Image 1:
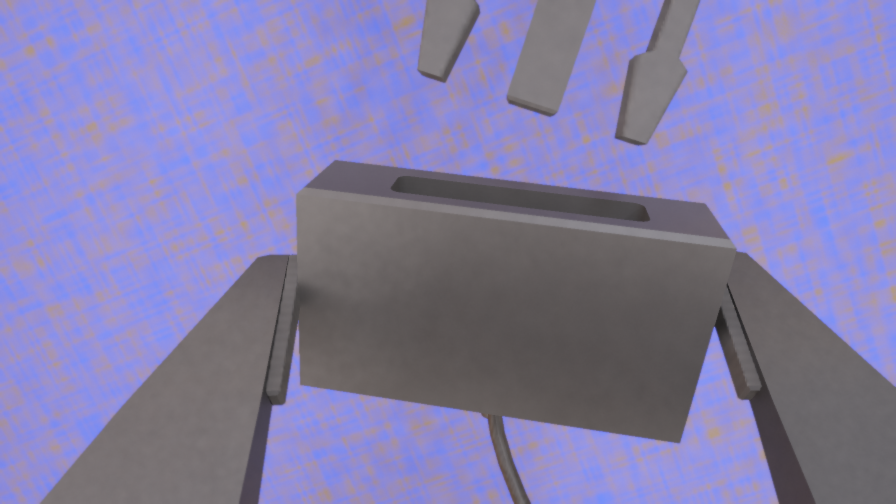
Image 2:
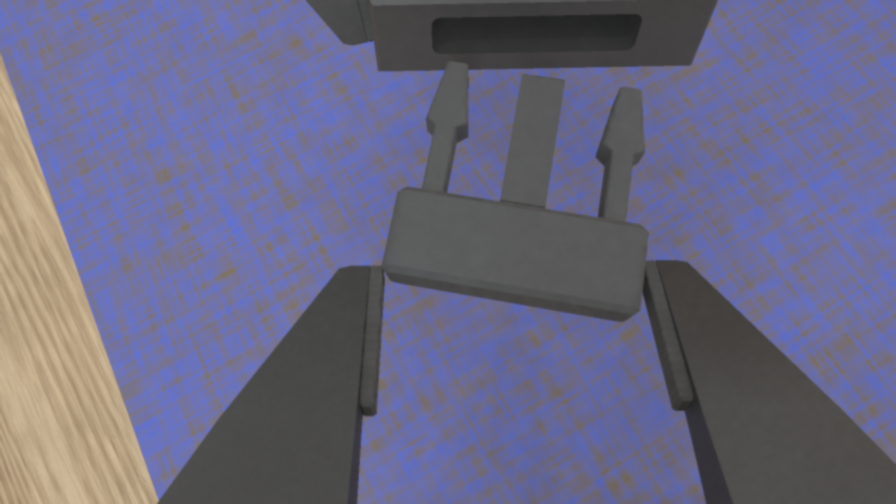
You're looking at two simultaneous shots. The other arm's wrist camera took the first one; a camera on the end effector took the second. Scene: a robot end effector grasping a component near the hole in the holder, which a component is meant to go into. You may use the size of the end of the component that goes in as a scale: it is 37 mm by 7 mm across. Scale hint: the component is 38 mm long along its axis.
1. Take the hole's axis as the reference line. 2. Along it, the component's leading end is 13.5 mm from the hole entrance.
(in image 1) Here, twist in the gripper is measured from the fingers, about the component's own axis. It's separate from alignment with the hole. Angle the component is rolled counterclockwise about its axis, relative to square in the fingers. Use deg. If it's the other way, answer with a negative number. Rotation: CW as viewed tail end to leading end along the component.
2

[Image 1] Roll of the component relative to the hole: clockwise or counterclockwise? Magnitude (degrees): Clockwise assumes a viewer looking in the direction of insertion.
0°

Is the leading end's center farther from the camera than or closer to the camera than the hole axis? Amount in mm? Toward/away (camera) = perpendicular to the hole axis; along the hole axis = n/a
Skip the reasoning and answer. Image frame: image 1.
closer, 0.4 mm

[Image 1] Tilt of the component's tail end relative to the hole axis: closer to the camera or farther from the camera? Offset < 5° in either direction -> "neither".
farther

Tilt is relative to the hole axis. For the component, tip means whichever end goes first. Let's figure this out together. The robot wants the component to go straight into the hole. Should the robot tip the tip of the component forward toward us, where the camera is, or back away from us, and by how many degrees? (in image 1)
Back away from us, 16 degrees.

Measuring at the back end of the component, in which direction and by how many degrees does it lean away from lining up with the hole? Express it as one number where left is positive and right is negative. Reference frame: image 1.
-11°

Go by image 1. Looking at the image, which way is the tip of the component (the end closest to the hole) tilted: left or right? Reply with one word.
left
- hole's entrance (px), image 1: [518, 197]
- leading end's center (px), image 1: [530, 108]
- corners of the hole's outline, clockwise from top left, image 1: [399, 174], [643, 203], [652, 223], [388, 190]
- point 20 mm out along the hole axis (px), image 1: [536, 60]
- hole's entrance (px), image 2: [535, 34]
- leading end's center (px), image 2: [541, 85]
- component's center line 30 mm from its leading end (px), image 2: [514, 248]
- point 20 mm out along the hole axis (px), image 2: [544, 115]
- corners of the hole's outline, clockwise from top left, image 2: [430, 17], [644, 13], [633, 50], [432, 54]
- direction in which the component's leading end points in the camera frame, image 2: [0.18, -0.95, 0.24]
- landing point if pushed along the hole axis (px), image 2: [535, 32]
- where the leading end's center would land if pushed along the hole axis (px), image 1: [518, 198]

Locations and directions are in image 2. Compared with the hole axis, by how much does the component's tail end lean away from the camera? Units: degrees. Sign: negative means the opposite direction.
14

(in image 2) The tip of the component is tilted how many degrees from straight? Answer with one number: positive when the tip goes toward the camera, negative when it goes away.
+14°
